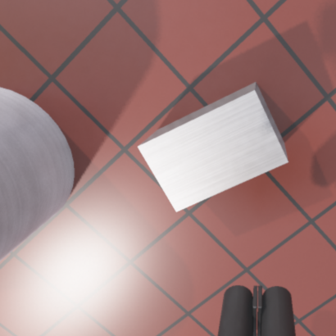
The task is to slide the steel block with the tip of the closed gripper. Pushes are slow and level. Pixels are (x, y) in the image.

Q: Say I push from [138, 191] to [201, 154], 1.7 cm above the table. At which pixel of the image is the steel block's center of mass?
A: [217, 144]

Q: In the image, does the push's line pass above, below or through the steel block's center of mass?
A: Through it

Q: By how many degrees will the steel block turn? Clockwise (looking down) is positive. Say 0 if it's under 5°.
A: 0
